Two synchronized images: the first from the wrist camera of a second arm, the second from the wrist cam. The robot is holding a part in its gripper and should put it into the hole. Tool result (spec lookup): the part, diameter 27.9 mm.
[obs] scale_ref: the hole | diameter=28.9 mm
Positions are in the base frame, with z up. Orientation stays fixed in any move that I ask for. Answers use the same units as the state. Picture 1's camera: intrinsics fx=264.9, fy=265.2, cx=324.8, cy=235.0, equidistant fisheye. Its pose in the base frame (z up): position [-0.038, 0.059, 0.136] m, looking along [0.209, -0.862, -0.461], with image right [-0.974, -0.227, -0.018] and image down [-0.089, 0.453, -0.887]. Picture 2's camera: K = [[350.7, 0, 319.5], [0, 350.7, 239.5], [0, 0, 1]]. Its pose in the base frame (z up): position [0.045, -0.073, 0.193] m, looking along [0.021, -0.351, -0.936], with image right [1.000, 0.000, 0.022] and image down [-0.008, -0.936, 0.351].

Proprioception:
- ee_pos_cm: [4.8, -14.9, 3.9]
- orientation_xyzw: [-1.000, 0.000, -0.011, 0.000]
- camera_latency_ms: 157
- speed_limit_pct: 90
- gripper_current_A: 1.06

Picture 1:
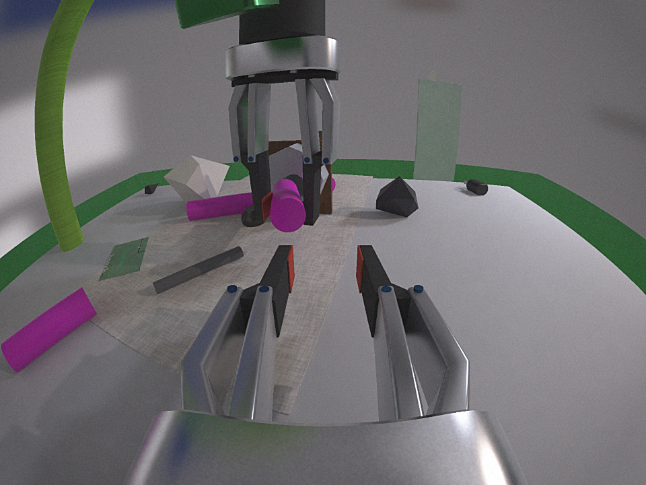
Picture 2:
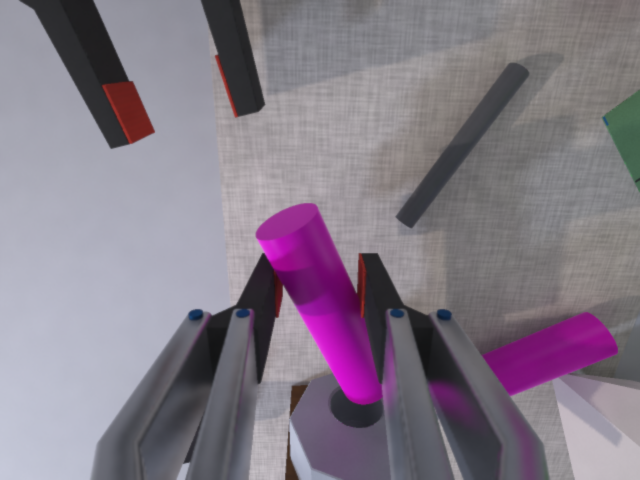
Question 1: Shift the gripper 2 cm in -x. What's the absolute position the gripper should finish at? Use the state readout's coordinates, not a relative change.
[2.8, -14.9, 3.9]
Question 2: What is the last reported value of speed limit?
90%
